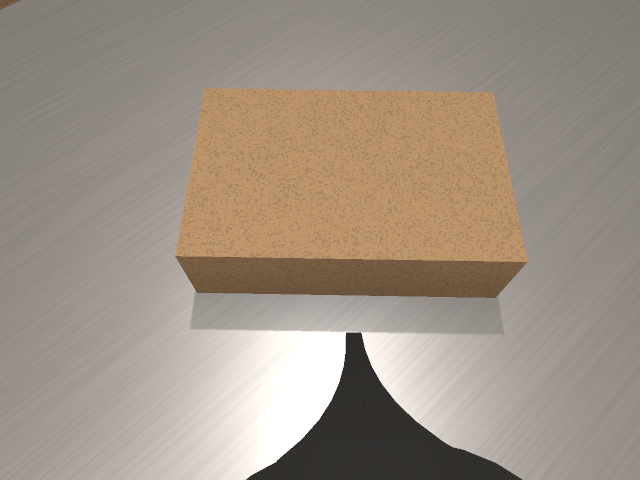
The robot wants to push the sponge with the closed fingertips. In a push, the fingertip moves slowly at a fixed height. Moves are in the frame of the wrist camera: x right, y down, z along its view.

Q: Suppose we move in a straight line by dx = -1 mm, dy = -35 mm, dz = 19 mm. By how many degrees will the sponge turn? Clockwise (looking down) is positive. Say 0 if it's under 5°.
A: 0
